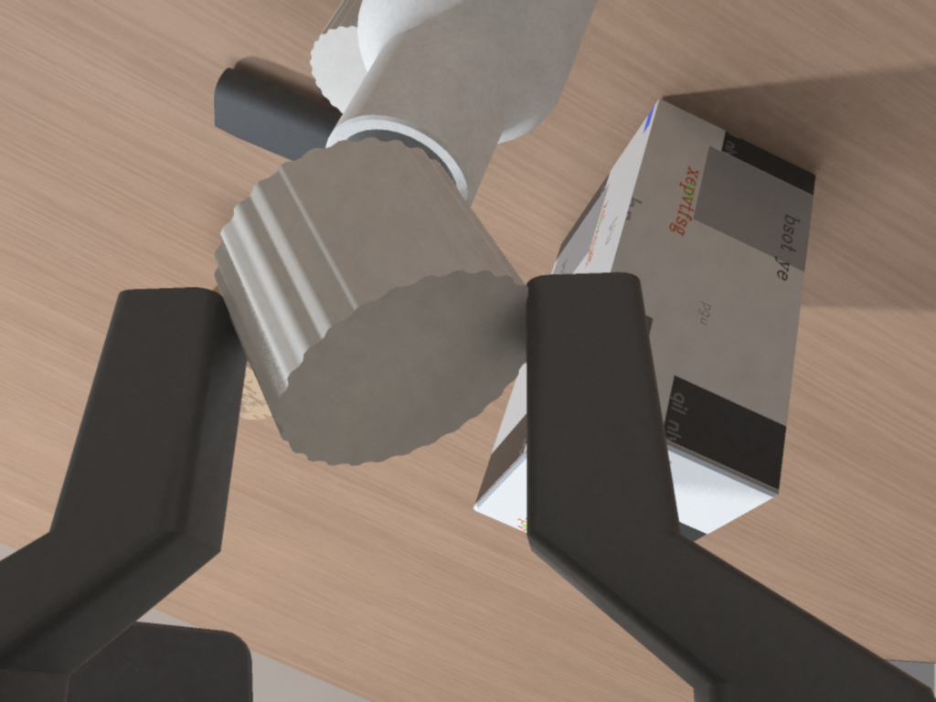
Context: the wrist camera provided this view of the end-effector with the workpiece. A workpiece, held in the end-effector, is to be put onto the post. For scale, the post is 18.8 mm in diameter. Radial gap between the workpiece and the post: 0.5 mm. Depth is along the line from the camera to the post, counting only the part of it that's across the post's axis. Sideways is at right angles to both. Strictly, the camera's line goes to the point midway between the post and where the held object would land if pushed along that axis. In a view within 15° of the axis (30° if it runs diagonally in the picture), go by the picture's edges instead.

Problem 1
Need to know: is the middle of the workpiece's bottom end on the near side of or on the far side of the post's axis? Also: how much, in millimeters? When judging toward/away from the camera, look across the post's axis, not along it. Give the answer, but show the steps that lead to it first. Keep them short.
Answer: Leading end at [341, 244], post at [396, 180]
Gap along the axis ≈ 19.7 mm
Pushed straight on, it lands at [408, 117]
Its miss has a component of 60.8 px to the near side
Scale that way ≈ 6.0 px/mm
Offset = 60.8 / 6.0 = 10.1 mm
Answer: 10.1 mm to the near side
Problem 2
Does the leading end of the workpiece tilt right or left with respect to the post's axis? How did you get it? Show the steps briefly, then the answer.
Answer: Leading end at [341, 244]
10 mm back along its center line: [381, 315]
If it were straight, that would be at [300, 322]
The difference has a component of 68.6 px right
At about 10.97 px/mm, that's 68.6 / 10.97 = 6.3 mm
Its tail end leans asin(6.3 / 10) = 39° that way, so its leading end points left
Answer: left
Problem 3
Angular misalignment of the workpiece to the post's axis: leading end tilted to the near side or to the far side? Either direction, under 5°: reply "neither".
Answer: far side
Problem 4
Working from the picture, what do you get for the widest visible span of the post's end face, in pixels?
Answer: 158
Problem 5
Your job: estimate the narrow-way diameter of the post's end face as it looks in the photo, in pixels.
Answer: 103
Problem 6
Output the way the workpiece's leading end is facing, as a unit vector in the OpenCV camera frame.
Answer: [-0.45, -0.72, 0.53]
